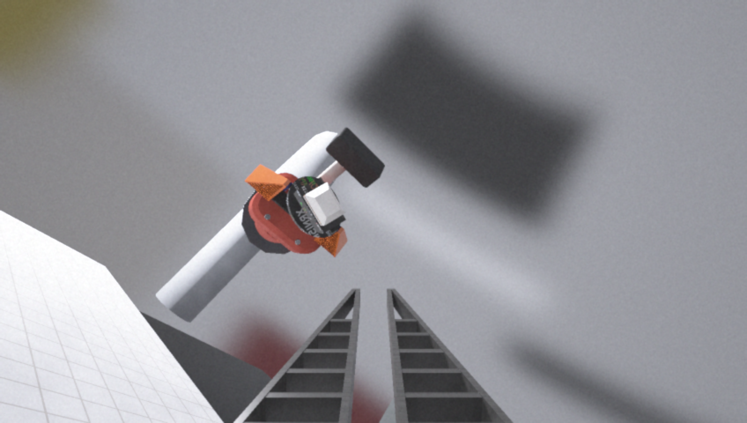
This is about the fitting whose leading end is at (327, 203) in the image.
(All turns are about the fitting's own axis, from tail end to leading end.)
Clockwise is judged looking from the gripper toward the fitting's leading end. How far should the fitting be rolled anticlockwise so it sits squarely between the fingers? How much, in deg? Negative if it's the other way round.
-18
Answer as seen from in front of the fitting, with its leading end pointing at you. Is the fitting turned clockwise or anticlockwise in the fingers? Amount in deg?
18° clockwise
